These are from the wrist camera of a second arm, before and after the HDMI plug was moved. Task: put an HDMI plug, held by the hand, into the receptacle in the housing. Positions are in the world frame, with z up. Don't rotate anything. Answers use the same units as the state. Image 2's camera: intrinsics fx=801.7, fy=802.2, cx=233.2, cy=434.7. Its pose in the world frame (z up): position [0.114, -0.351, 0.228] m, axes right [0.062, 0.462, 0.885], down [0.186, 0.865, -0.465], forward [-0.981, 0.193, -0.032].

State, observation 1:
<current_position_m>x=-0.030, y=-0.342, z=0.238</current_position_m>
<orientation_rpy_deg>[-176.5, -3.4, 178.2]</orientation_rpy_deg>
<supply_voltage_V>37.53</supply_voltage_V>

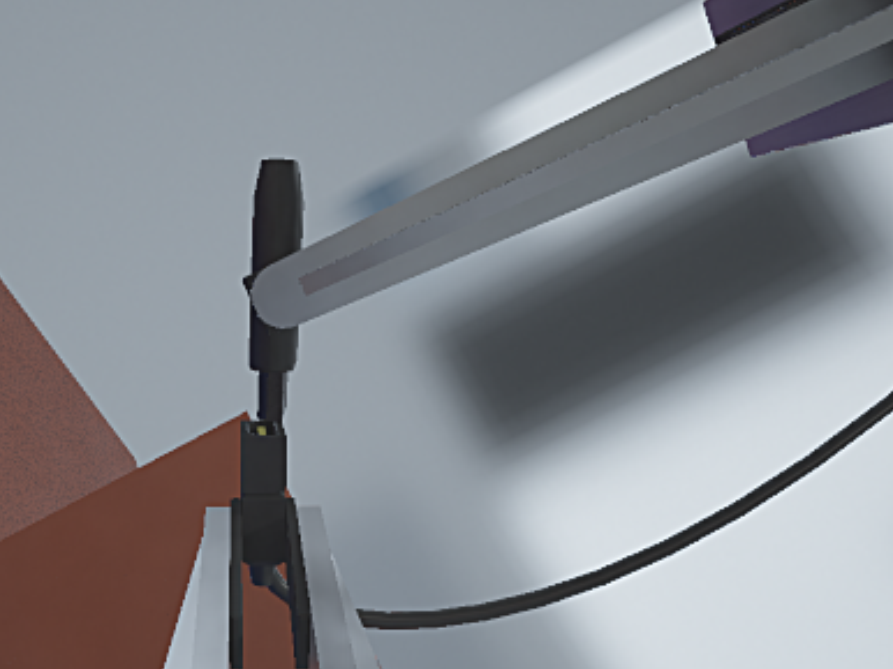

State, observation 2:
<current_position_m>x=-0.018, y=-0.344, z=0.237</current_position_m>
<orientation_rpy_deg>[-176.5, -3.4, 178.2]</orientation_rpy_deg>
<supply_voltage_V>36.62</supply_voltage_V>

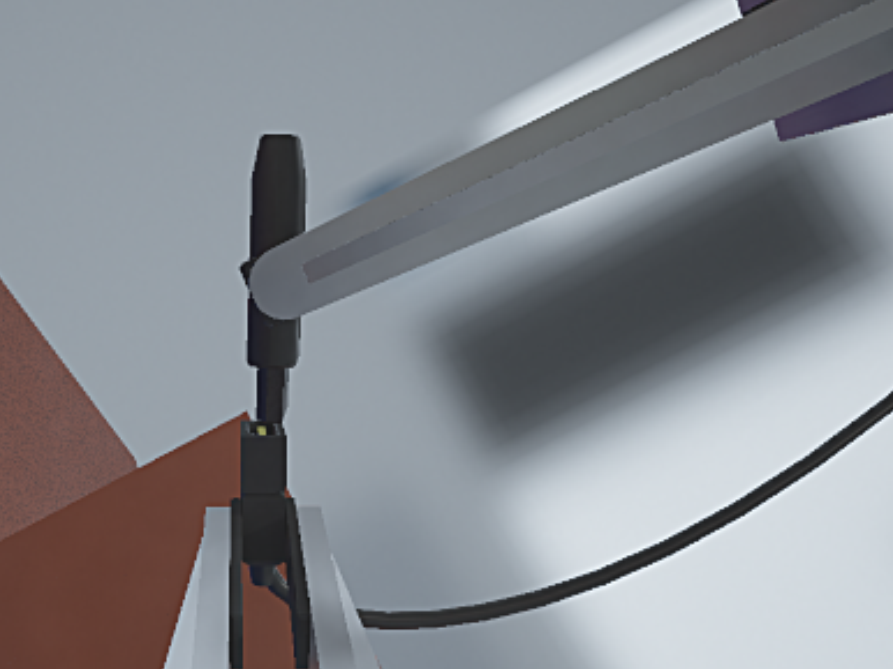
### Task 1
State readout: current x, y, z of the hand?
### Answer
x=-0.018, y=-0.344, z=0.237
